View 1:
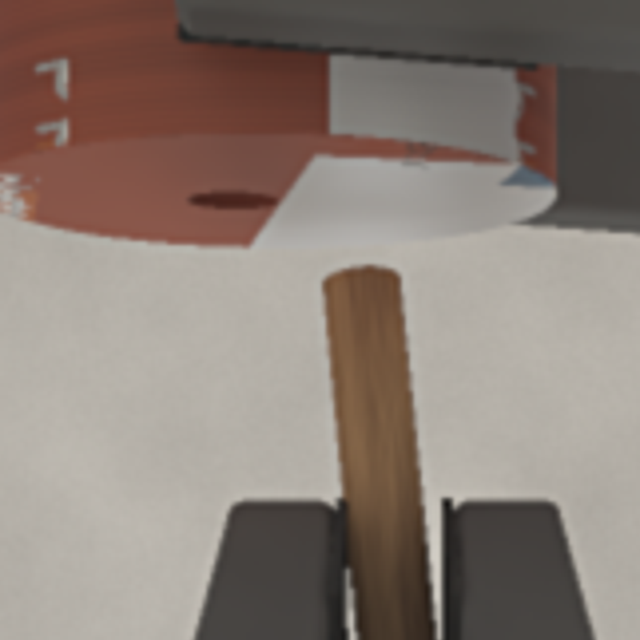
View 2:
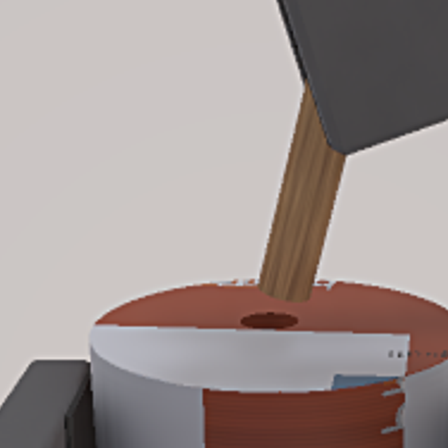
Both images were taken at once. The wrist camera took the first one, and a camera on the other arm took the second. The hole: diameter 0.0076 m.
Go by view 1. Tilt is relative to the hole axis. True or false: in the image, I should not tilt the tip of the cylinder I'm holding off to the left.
True
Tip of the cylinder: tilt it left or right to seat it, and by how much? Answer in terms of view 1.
Right by 5°
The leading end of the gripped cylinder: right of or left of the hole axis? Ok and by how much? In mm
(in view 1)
right, 11 mm
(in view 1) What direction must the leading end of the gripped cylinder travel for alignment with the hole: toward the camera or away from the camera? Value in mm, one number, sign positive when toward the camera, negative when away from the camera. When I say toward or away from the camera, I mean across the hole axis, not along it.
-2
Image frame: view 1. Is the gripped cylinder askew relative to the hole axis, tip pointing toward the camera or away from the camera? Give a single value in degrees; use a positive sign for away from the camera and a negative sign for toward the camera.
14
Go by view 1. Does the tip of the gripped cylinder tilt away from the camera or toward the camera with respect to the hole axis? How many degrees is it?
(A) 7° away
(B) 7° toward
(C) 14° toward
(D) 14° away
D
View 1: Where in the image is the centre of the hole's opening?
(233, 200)
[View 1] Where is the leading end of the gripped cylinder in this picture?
(361, 281)
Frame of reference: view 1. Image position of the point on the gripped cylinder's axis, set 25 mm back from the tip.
(390, 571)
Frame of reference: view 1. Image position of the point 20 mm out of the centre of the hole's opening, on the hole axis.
(233, 440)
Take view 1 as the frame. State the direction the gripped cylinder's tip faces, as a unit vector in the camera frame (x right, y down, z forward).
[-0.10, -0.97, 0.23]
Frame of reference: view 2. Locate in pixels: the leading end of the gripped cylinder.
(283, 291)
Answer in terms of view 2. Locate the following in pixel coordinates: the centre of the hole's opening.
(269, 321)
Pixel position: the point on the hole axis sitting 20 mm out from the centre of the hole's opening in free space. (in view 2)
(267, 165)
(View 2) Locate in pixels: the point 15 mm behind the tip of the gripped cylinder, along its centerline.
(313, 171)
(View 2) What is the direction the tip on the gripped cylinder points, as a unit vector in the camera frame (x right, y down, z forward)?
[-0.23, 0.87, 0.44]
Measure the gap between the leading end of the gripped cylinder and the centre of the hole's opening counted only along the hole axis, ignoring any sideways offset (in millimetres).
7 mm
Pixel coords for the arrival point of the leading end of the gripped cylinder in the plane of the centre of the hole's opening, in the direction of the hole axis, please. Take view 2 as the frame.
(284, 346)
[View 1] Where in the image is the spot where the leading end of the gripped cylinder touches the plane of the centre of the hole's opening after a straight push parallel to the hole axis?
(361, 197)
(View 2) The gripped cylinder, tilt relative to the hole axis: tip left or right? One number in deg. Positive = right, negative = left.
-14
